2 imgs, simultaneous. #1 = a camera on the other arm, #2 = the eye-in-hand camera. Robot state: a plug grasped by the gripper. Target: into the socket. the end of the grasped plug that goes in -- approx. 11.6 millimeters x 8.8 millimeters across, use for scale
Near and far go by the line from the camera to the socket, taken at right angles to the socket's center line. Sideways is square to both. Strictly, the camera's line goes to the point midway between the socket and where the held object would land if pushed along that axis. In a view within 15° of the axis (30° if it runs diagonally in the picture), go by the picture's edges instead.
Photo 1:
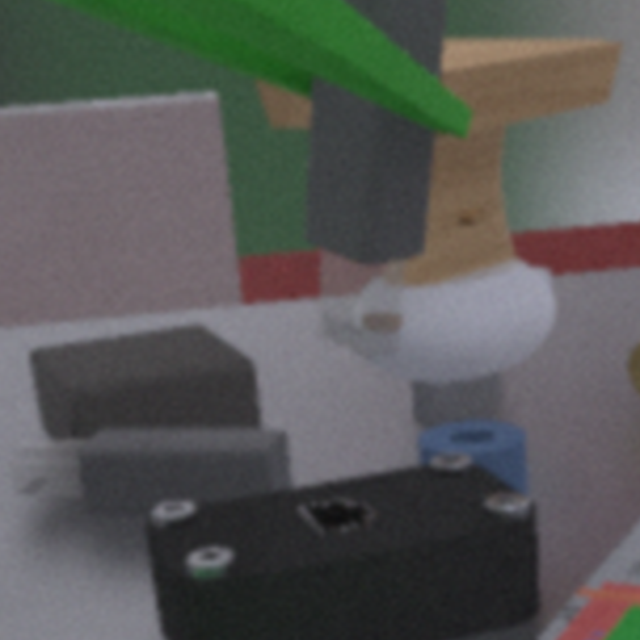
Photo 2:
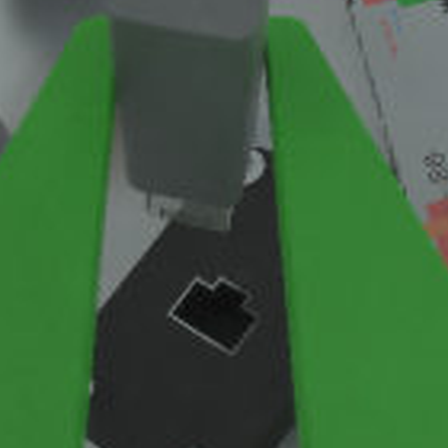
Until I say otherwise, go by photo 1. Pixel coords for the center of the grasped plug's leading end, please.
[357, 343]
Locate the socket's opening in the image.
[333, 515]
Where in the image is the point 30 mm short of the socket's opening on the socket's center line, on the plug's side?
[316, 330]
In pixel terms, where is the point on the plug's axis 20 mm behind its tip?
[366, 215]
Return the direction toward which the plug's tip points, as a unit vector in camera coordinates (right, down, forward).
[-0.11, 0.86, 0.50]
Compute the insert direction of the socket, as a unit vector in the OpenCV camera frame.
[0.05, 0.90, 0.44]
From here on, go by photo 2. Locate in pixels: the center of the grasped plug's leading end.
[191, 204]
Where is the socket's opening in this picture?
[213, 315]
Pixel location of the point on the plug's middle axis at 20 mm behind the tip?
[191, 138]
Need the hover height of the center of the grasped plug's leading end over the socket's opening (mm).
26.0
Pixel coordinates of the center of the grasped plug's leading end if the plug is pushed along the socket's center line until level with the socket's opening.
[219, 265]
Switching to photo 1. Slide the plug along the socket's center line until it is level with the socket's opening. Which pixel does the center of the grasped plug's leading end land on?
[370, 499]
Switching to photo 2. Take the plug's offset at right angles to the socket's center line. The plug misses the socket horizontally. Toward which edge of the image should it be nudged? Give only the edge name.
left
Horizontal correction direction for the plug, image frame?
left
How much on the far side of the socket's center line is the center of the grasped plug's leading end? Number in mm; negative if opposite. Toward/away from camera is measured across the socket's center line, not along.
7.7
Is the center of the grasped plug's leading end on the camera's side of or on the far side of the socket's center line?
Far side
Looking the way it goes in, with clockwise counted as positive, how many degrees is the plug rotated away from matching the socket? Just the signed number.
-24
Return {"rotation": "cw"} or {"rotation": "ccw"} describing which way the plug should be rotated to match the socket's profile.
{"rotation": "cw"}
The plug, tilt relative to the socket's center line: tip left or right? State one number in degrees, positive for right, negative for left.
-10
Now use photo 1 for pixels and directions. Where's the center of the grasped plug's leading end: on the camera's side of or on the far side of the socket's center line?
Far side
